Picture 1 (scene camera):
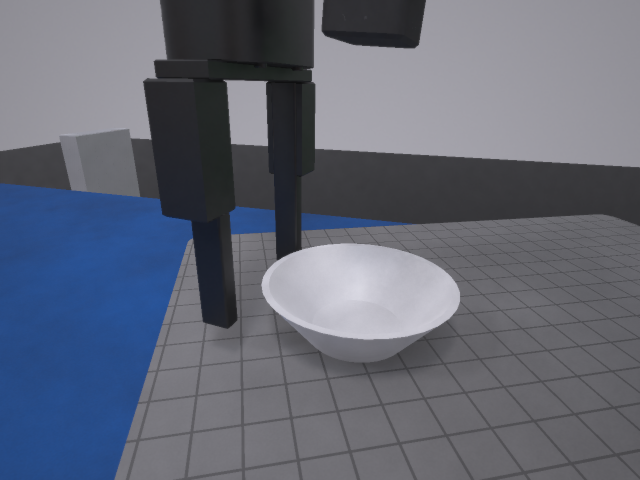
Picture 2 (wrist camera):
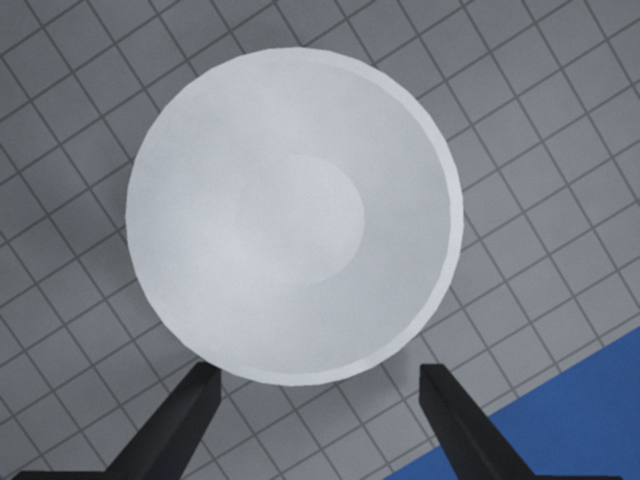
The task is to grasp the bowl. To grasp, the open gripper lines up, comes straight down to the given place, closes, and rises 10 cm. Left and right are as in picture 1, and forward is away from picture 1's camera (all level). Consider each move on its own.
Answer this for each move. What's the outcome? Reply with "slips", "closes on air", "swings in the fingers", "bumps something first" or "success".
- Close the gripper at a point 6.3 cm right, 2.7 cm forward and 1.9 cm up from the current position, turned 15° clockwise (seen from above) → closes on air
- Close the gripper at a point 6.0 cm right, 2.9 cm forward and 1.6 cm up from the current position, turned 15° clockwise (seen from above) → closes on air
